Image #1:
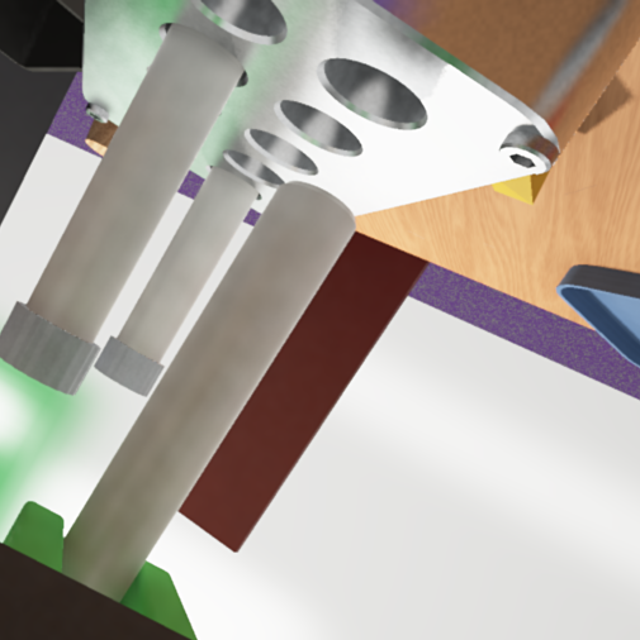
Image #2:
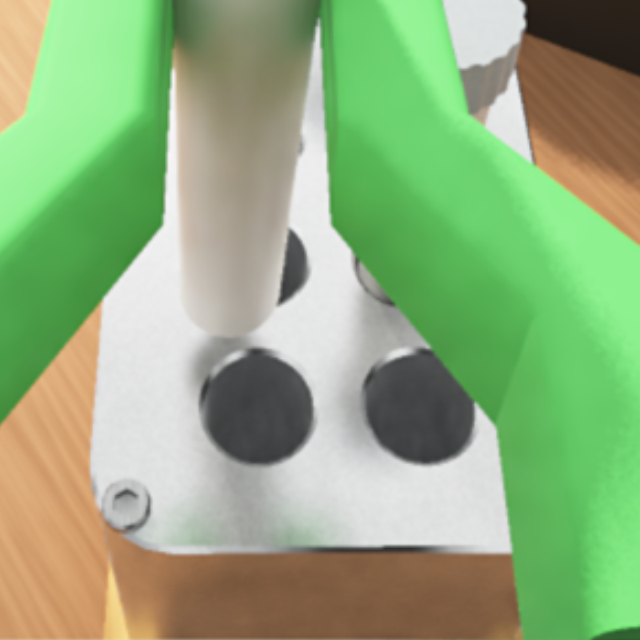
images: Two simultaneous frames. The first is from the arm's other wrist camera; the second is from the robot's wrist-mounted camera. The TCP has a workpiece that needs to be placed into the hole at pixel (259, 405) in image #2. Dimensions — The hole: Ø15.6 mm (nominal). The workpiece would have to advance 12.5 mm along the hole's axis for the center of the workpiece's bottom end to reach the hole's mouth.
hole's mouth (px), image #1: [370, 95]
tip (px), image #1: [319, 204]
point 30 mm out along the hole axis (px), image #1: [252, 291]
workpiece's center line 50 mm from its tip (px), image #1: [152, 471]
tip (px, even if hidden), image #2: [228, 290]
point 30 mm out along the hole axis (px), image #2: [260, 304]
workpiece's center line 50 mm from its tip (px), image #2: [239, 112]
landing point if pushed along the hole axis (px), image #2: [229, 331]
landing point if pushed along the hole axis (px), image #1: [365, 128]
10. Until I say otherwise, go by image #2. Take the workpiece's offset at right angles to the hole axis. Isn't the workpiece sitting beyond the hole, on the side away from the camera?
Yes
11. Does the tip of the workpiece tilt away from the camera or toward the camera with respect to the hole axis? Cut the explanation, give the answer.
away
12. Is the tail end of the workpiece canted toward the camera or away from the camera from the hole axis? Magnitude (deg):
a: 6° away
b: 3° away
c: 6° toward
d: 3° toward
c
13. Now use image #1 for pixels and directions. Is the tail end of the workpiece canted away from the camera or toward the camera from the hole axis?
toward
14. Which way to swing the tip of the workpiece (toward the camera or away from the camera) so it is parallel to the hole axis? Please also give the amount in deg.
toward, 6°
